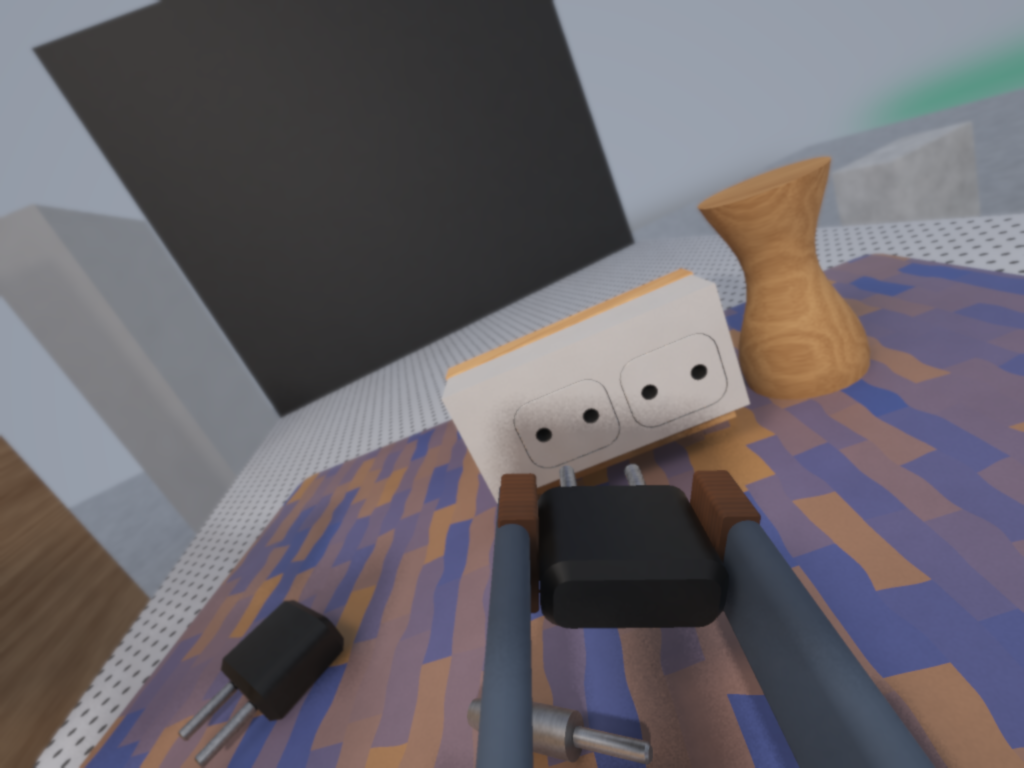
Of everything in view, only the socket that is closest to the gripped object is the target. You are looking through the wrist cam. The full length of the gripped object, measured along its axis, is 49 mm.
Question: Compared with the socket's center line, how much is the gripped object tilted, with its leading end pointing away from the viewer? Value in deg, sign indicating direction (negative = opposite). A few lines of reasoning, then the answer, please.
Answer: If it were straight, the gripped object would be seen about 33° from end-on
It's seen about 33° from end-on
Its rear end leans 33 - 33 = 0°
So: 0
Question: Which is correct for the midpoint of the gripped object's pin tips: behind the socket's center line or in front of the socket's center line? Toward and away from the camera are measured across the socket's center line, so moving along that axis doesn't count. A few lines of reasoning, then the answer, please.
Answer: Leading end at [599, 470], socket at [567, 425]
Gap along the axis ≈ 39.9 mm
Pushed straight in, it lands at [578, 414]
Its miss has a component of 7.2 px toward the viewer
Scale that way ≈ 2.43 px/mm
Offset = 7.2 / 2.43 = 3.0 mm
So: in front
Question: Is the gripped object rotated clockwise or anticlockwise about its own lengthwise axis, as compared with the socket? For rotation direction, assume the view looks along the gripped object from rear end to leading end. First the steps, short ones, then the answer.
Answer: Across its leading end, its midline runs from [559, 471] to [638, 469]
Matched to the socket, that would run from [562, 483] to [636, 456]
So it's rolled about 22° clockwise
So: clockwise
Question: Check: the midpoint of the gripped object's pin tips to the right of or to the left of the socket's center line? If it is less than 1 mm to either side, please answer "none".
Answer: right
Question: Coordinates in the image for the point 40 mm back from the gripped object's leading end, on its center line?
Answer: [626, 571]
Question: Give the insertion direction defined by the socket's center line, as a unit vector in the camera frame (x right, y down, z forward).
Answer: [-0.03, -0.34, 0.94]
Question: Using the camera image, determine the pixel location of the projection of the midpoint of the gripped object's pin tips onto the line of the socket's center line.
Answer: [584, 484]
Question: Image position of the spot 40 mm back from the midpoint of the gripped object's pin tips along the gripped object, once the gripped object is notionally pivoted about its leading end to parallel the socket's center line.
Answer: [635, 568]
